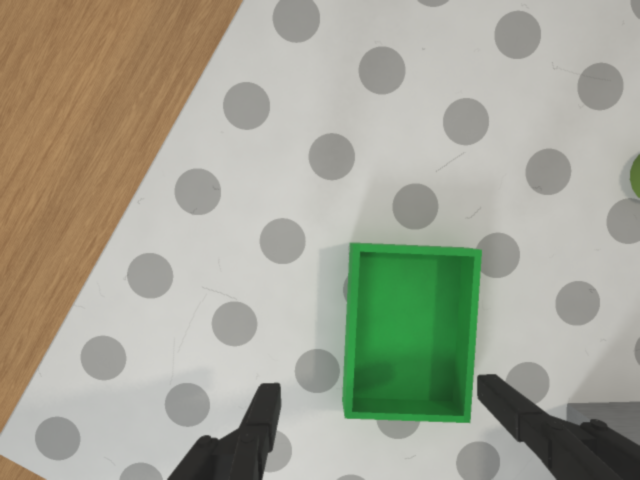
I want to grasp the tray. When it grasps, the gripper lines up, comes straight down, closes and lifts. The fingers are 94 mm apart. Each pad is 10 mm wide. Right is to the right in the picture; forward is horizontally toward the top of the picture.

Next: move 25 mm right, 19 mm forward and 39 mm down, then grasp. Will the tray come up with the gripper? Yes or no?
Yes

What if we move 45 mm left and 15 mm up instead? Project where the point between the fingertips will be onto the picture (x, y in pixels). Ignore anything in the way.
[280, 409]

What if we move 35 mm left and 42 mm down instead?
[308, 355]

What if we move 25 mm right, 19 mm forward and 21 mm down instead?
[417, 336]

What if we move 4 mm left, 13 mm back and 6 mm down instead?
[369, 409]

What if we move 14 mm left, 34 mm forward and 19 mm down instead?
[347, 310]
